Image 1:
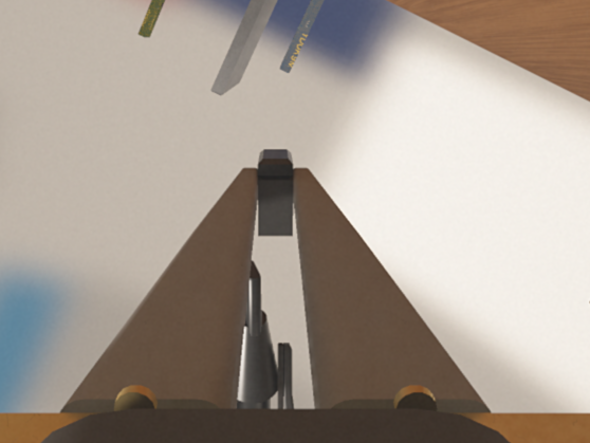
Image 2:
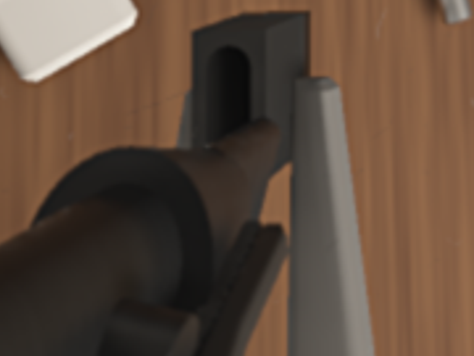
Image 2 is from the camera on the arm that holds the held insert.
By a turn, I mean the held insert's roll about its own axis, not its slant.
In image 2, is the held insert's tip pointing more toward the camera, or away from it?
Away

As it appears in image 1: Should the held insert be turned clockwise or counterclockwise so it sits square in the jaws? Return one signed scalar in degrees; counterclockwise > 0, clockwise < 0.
-14

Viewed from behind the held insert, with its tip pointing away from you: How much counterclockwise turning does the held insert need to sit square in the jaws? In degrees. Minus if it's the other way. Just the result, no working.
+14

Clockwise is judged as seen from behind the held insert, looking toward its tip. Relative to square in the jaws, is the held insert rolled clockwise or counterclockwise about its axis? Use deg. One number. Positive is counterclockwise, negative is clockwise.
-14
